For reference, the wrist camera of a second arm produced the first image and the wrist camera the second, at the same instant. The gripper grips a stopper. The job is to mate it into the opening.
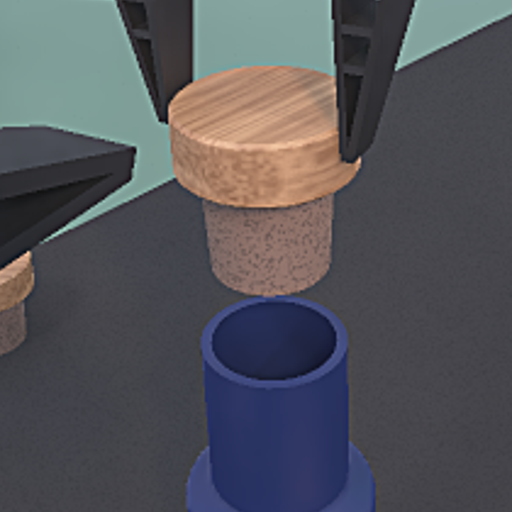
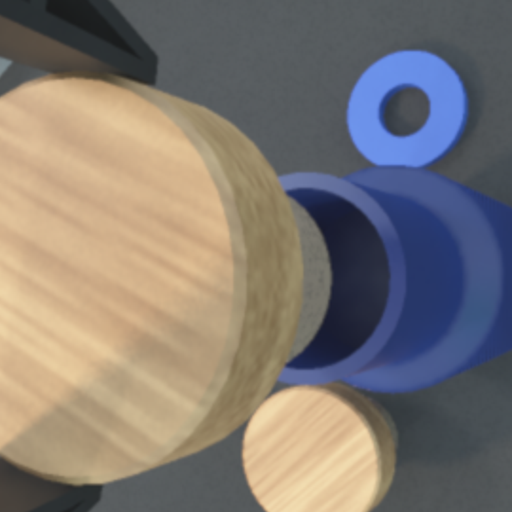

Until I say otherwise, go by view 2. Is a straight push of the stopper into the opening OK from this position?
Yes. It's lined up and straight, so push it straight in.
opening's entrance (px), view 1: (274, 338)
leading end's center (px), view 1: (270, 260)
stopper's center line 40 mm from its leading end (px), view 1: (264, 119)
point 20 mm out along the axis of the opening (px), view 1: (271, 275)
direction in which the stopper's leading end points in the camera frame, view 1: [0.05, 0.91, 0.42]
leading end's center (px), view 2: (240, 279)
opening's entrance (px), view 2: (301, 279)
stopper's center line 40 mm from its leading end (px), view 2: (83, 279)
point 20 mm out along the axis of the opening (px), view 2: (253, 279)
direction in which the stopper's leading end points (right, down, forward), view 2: [0.48, -0.03, 0.88]
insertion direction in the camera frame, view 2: [0.48, -0.03, 0.88]
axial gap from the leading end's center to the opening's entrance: 25 mm
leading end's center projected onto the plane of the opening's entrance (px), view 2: (300, 279)
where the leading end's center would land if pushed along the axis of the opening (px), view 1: (273, 338)
